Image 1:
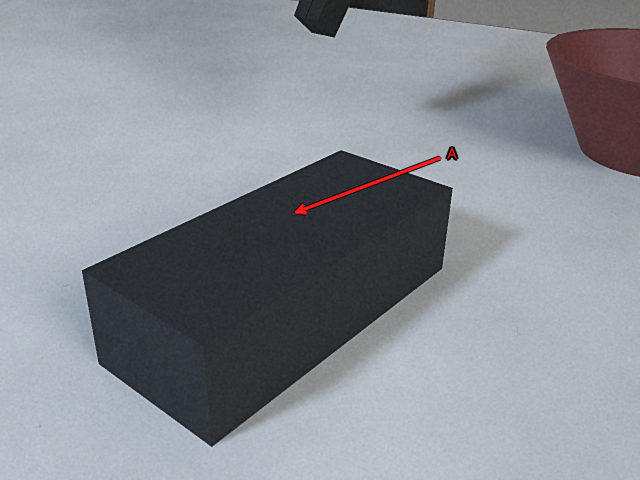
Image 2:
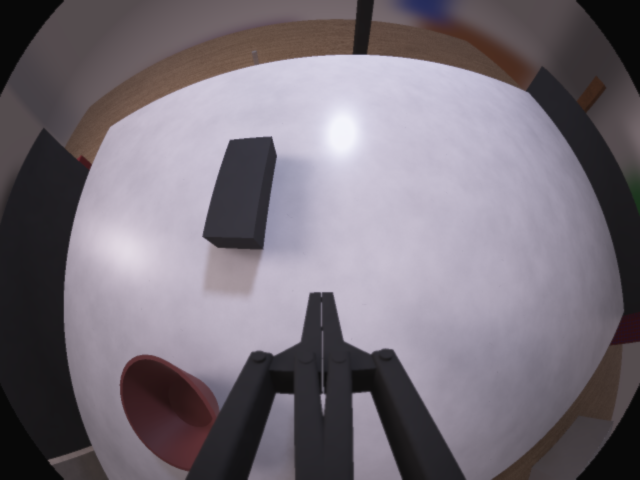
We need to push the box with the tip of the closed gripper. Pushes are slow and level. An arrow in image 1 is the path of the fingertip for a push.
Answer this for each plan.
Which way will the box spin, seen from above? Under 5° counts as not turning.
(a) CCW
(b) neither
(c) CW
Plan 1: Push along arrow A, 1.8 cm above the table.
a
